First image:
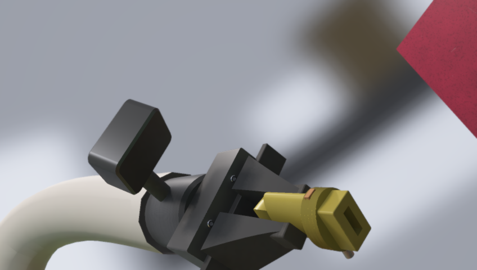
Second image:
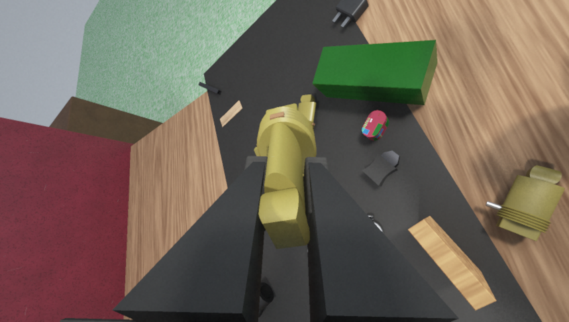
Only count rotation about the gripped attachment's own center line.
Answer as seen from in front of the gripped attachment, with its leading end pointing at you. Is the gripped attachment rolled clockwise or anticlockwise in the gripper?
Clockwise
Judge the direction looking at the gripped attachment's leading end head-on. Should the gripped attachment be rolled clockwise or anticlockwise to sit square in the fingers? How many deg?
15 degrees anticlockwise
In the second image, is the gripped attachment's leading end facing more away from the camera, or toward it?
Away
